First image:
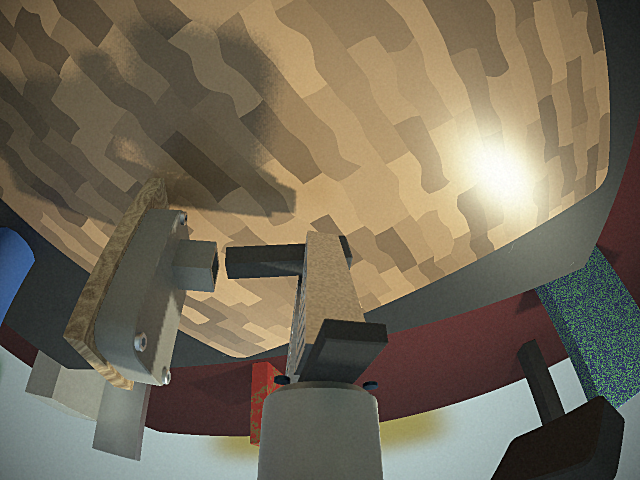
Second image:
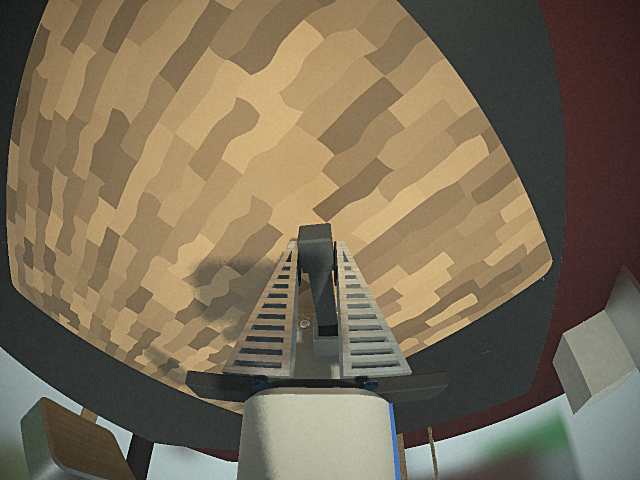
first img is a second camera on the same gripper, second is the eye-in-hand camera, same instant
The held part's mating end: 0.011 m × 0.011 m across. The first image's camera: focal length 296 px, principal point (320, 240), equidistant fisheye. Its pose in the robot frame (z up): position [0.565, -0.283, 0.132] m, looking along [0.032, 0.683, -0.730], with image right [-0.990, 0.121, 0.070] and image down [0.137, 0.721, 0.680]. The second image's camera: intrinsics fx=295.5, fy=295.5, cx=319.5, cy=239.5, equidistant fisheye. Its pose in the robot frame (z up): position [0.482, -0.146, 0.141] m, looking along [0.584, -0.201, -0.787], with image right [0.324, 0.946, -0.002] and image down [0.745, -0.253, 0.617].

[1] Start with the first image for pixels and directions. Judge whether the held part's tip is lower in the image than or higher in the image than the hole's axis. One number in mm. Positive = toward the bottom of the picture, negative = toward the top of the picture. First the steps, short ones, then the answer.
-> Leading end at (227, 263), hole at (215, 267)
Gap along the axis ≈ 5.3 mm
Pushed straight in, it lands at (216, 262)
Its miss has a component of 5.0 px toward the top of the picture
Scale that way ≈ 2.09 px/mm
Offset = 5.0 / 2.09 = 2.4 mm
Answer: -2.4
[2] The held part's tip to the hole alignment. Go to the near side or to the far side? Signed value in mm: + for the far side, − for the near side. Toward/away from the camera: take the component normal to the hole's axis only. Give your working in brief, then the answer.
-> The first image: leading end at (227, 263), hole at (215, 267)
The second image: leading end at (327, 318), hole at (327, 327)
Let g be the gap along the axis, d the offset away from the first image's camera, and s the offset downward in the first image
s ≈ -2.4 mm
In the first image it looks 5.6 mm out along the axis: 0.98 g + 0.19 d = 5.6
In the second image it looks 0.3 mm across the axis (right is positive): 0.77 d + 0.64 s = 0.3
Solving: g = 5.3 mm, d = 2.4 mm
Answer: -2.4
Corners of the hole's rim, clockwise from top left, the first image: (216, 249), (218, 266), (214, 285), (211, 268)
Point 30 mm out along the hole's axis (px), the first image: (277, 271)
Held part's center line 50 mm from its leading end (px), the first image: (329, 257)
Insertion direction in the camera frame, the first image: [-0.99, -0.07, -0.16]
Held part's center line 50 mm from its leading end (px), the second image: (316, 248)
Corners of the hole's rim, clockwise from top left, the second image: (317, 320), (337, 319), (338, 336), (317, 336)
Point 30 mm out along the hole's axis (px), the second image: (325, 294)
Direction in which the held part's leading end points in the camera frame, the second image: [0.12, 0.83, 0.54]
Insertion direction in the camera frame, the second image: [0.05, 0.79, 0.62]
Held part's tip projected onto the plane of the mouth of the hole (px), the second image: (327, 323)
